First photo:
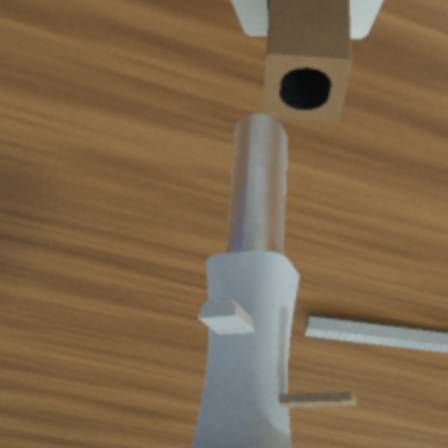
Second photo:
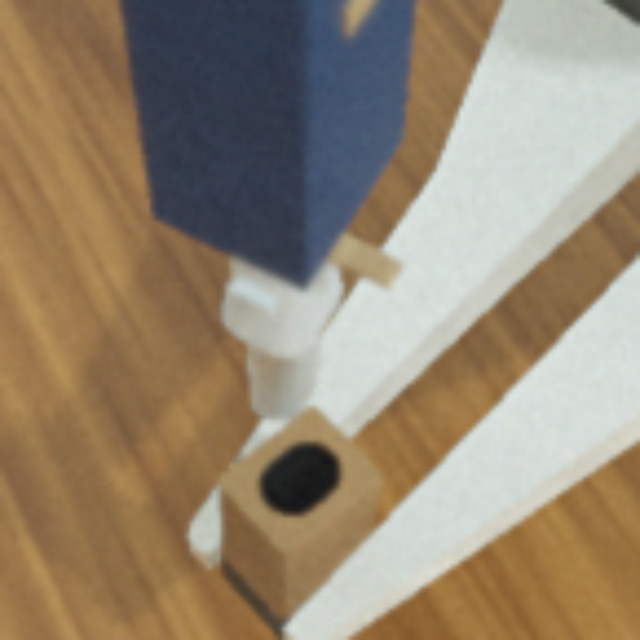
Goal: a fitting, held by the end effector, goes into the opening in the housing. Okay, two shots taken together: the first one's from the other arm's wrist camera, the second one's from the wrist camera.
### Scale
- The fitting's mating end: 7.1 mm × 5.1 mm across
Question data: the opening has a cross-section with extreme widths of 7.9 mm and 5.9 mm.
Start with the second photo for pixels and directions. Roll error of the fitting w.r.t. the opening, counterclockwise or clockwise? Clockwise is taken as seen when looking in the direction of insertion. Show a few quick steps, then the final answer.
Across its tip, its midline runs from (259, 375) to (309, 400)
Matched to the opening, that would run from (265, 368) to (303, 407)
So it's rolled about 19° counterclockwise
Answer: Counterclockwise

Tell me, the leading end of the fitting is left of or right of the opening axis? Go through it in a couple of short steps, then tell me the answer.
Tip at (284, 388), opening at (300, 478)
Gap along the axis ≈ 8.0 mm
Pushed straight in, it lands at (282, 427)
Its miss has a component of 20.4 px left
Scale that way ≈ 10.94 px/mm
Offset = 20.4 / 10.94 = 1.9 mm
Answer: Left

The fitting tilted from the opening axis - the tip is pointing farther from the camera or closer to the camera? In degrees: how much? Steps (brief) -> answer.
Tip at (284, 388)
50 mm back along its center line: (276, 39)
If it were straight, that would be at (300, 23)
The difference has a component of 17.1 px closer to the camera
At about 12.61 px/mm, that's 17.1 / 12.61 = 1.4 mm
Its tail end leans asin(1.4 / 50) = 2° that way, so its tip points farther from the camera
Answer: Farther, 2 degrees

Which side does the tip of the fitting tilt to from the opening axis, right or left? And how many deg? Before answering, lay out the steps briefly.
Tip at (284, 388)
50 mm back along its center line: (276, 39)
If it were straight, that would be at (300, 23)
The difference has a component of 22.4 px left
At about 16.15 px/mm, that's 22.4 / 16.15 = 1.4 mm
Its tail end leans asin(1.4 / 50) = 2° that way, so its tip points right
Answer: Right, 2 degrees

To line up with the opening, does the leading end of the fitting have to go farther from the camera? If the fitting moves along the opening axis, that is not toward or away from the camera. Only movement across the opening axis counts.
No

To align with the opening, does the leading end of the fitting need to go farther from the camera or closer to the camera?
Closer
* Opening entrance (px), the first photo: (305, 90)
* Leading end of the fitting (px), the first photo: (262, 131)
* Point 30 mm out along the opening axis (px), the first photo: (301, 335)
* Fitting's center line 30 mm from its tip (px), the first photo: (244, 421)
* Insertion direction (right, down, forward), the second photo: [-0.03, 0.53, 0.85]
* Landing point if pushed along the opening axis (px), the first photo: (265, 75)
